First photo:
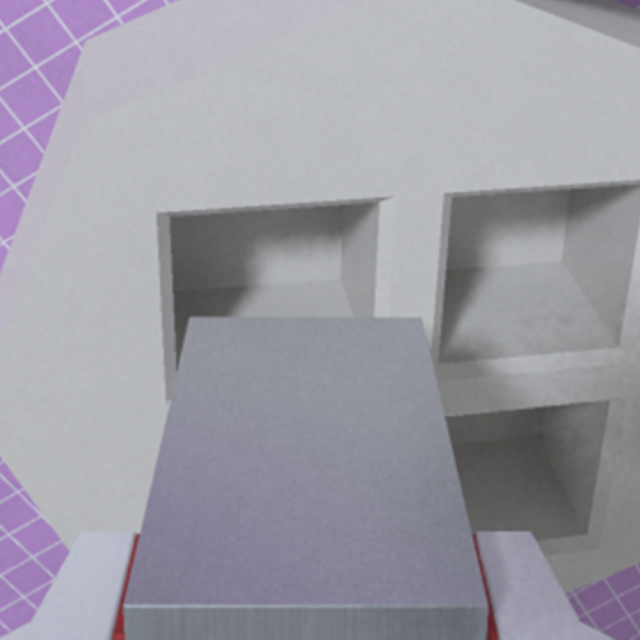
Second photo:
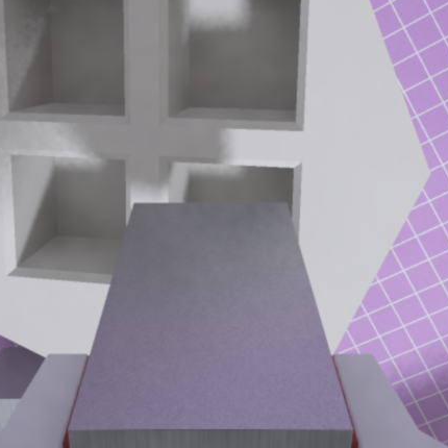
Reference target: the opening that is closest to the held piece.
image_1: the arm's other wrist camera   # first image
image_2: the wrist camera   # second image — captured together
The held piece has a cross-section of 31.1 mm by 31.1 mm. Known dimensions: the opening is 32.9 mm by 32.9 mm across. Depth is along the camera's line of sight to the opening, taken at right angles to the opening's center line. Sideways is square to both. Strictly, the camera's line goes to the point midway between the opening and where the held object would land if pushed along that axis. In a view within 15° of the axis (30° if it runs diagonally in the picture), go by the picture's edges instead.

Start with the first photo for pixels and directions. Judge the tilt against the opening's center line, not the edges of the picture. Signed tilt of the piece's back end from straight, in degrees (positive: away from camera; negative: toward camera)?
-11.9°
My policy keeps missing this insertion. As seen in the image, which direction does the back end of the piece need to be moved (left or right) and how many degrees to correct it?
Right, 7.0 degrees
